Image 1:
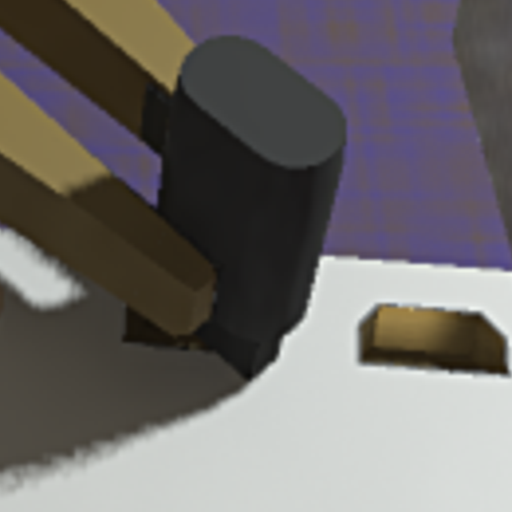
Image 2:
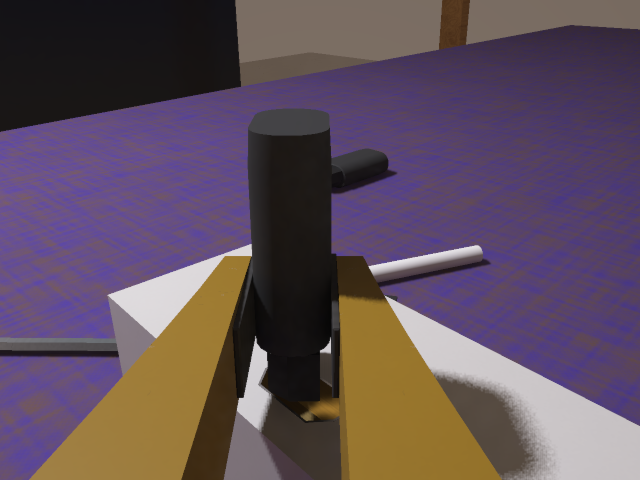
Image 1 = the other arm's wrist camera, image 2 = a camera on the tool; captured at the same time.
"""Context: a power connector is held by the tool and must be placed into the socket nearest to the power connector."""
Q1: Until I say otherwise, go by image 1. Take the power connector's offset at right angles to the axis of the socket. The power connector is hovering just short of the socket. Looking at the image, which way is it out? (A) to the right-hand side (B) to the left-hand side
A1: A
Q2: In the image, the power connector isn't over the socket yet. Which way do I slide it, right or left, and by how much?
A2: Left, 3.1 mm
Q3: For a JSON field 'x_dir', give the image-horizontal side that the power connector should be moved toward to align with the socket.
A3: left
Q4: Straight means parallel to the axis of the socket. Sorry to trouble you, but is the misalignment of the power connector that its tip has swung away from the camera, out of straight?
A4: Yes
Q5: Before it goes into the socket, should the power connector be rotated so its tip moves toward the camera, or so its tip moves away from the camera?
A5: It should be rotated so its tip moves toward the camera.
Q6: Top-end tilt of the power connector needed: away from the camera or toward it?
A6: The top end needs tilting 2° away from the camera.
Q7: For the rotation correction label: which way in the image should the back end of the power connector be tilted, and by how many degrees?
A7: Left, 2°
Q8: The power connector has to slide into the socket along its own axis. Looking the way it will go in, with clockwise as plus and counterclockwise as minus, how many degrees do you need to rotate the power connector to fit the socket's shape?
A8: -41°
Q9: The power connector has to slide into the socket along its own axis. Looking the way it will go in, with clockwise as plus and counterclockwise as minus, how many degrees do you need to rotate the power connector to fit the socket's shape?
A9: -41°
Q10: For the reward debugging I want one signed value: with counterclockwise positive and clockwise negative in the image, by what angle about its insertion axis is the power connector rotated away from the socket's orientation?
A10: -41°
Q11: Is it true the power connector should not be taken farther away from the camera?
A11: No
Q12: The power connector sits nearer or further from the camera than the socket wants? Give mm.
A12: Nearer, 0.8 mm.
